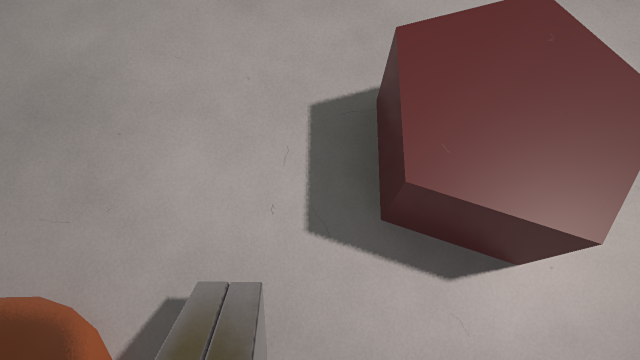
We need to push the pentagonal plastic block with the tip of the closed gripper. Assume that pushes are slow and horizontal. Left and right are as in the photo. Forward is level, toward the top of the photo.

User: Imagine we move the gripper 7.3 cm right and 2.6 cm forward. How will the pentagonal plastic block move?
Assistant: It slides, and turns counterclockwise by about 20° (seen from above).
